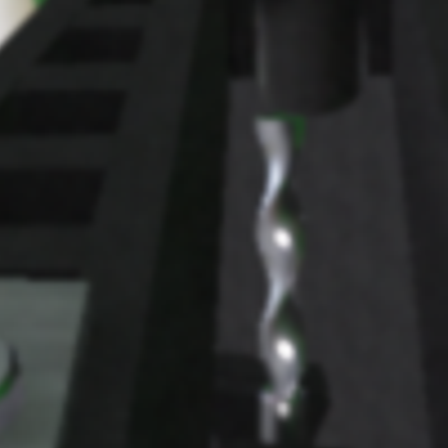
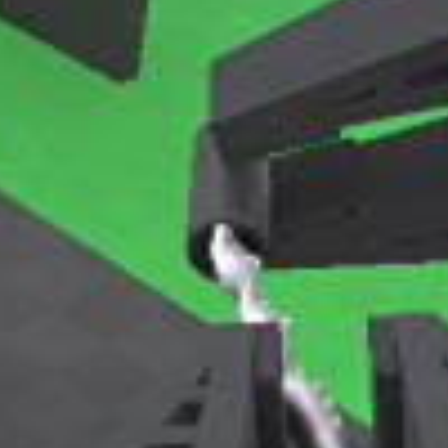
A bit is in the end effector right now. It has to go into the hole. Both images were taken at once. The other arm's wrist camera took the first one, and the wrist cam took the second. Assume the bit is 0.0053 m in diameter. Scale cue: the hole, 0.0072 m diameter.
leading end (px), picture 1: (280, 118)
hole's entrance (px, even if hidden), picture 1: (310, 92)
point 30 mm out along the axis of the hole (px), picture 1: (315, 312)
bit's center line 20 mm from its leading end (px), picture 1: (281, 291)
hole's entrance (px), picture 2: (228, 252)
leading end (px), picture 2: (226, 242)
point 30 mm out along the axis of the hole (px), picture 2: (224, 421)
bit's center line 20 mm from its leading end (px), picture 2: (270, 333)
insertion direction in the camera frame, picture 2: [-0.03, -0.69, 0.72]
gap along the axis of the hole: 2.6 mm
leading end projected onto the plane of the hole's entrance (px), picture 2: (226, 229)
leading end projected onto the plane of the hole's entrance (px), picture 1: (279, 97)
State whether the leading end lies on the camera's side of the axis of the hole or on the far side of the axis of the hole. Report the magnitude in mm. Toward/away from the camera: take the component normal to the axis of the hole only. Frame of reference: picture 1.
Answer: camera's side, 0.8 mm
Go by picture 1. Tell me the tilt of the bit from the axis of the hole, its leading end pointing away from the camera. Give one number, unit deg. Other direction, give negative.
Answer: +16
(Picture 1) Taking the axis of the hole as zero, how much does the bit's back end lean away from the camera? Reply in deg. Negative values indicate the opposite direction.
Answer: -16
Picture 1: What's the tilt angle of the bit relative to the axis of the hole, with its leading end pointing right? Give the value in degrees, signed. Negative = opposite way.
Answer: +1
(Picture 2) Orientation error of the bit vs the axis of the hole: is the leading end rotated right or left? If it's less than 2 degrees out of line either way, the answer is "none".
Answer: left
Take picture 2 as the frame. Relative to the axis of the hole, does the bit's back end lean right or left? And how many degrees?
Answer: right, 15 degrees
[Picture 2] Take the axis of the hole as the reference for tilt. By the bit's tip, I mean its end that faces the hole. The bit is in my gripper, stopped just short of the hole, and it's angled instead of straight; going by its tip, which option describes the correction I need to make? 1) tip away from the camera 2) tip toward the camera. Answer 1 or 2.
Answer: 2
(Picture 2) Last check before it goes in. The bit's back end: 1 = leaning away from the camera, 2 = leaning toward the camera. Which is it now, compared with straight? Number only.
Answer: 2
